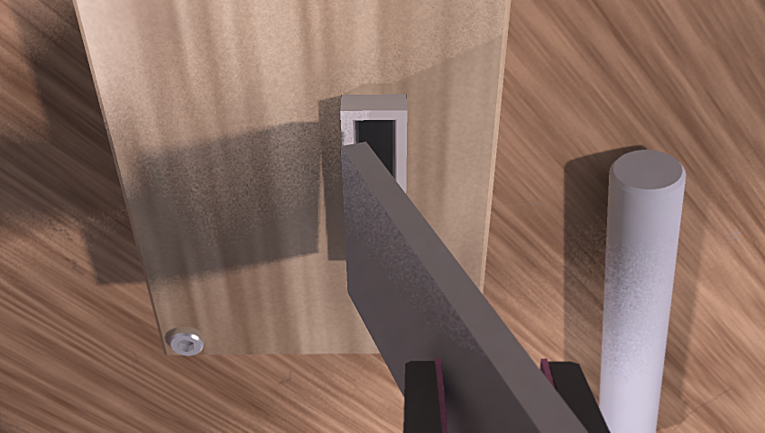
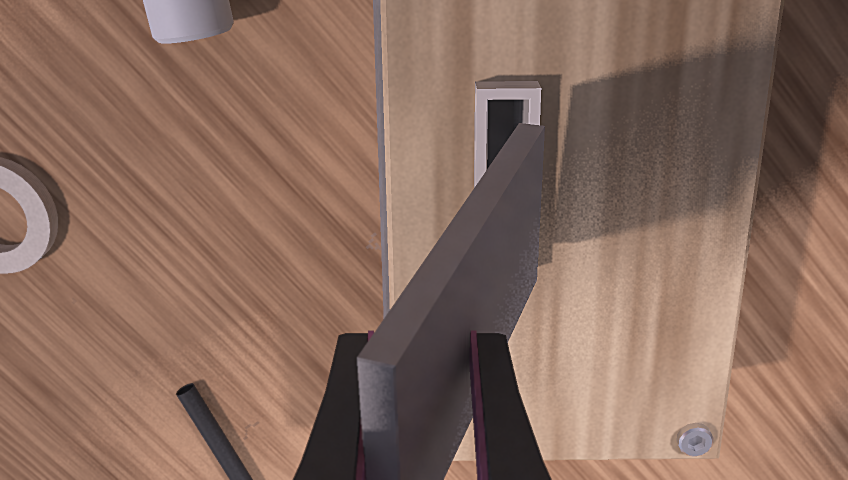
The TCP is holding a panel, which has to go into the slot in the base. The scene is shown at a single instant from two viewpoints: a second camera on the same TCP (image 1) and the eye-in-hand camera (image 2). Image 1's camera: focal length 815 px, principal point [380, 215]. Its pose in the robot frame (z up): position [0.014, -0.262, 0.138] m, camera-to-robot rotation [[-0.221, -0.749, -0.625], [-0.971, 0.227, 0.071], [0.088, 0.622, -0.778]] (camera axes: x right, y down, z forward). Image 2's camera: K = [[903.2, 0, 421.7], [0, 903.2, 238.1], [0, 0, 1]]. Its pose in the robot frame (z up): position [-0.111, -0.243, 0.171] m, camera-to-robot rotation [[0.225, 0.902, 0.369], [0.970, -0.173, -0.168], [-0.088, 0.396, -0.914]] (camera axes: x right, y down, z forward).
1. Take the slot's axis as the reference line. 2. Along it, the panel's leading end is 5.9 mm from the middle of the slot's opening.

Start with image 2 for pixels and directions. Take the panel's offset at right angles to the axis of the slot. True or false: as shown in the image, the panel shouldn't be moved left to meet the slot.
False
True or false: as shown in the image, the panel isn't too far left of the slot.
True
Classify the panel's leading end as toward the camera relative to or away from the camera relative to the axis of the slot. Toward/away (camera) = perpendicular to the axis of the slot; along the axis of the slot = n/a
away
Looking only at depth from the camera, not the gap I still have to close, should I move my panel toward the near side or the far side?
Toward the near side.
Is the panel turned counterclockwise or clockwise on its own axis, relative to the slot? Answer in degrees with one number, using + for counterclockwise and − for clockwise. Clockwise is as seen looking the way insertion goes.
-1
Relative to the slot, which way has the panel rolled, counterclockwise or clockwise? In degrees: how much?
clockwise, 1°
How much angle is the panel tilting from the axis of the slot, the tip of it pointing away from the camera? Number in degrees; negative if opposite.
-1
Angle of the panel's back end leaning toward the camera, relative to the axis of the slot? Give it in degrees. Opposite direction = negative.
-1
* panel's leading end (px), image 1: [355, 220]
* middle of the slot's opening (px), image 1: [375, 198]
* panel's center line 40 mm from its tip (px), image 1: [469, 401]
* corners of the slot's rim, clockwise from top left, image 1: [352, 121], [395, 120], [394, 265], [357, 265]
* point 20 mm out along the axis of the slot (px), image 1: [374, 287]
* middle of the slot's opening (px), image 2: [506, 188]
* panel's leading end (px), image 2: [528, 204]
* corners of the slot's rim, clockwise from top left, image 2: [488, 100], [529, 99], [523, 270], [485, 270]
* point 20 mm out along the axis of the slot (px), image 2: [518, 239]
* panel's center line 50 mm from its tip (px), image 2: [413, 411]
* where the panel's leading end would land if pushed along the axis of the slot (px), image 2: [524, 190]
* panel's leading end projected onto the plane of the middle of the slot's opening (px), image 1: [356, 196]
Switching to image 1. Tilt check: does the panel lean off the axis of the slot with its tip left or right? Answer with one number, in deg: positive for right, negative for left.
-20
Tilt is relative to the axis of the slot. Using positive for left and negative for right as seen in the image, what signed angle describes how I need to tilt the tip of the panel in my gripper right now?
-20°
